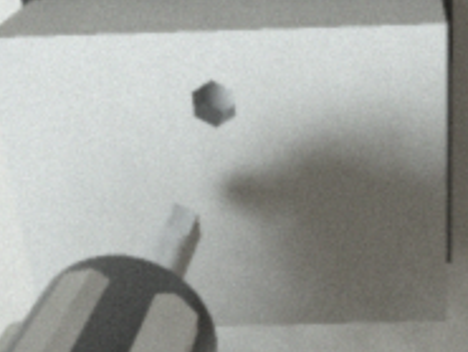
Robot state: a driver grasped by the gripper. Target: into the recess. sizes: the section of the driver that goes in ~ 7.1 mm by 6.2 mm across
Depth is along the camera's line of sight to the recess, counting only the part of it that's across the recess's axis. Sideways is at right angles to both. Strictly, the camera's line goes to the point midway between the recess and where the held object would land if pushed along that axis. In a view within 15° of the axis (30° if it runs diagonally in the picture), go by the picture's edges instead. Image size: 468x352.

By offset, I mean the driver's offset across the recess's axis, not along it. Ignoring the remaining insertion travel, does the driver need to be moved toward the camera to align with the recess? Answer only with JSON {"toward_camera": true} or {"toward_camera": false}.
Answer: {"toward_camera": true}
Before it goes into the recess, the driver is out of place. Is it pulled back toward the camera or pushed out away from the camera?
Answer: Pushed out
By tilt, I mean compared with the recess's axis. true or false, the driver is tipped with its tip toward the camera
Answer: false
